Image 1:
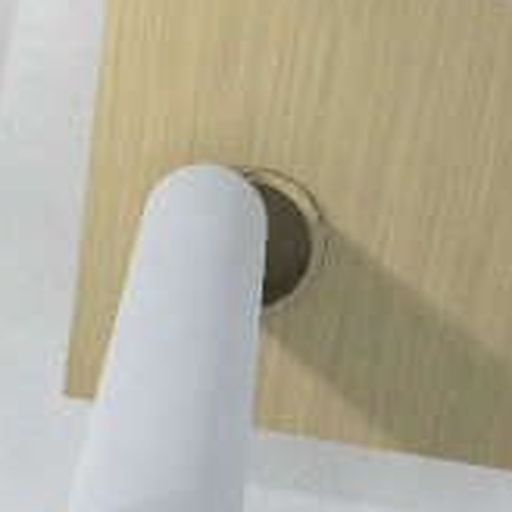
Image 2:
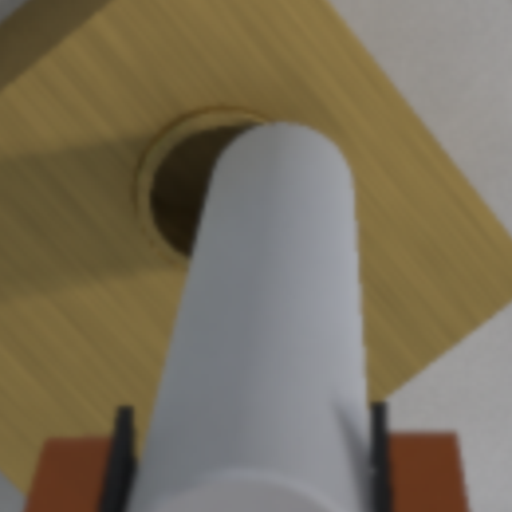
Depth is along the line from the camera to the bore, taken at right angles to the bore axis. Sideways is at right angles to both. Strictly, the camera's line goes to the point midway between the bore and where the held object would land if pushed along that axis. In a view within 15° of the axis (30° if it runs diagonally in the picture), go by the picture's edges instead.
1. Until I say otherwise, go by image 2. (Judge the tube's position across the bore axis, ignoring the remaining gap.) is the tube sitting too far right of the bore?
yes
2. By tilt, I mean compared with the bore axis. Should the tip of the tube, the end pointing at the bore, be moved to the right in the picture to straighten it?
No
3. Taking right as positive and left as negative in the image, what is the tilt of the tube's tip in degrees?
8°
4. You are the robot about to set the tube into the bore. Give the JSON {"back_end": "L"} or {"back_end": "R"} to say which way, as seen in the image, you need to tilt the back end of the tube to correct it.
{"back_end": "R"}
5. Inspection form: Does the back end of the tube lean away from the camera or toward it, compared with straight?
The back end leans 12° toward the camera.
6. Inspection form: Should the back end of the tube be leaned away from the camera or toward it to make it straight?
The back end should be leaned 12° away from the camera.
